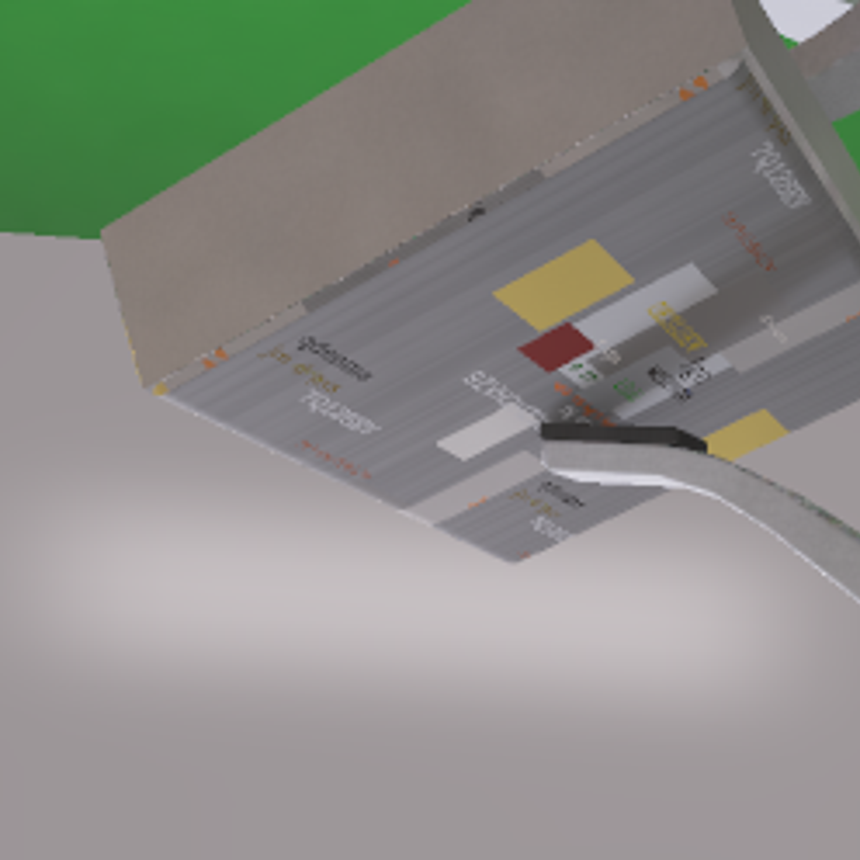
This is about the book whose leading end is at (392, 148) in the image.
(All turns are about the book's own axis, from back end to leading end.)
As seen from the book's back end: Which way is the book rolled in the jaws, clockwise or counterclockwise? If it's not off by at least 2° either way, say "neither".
Clockwise

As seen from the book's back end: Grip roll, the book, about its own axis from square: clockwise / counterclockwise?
Clockwise

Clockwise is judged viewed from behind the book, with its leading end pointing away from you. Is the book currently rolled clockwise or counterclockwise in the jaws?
Clockwise
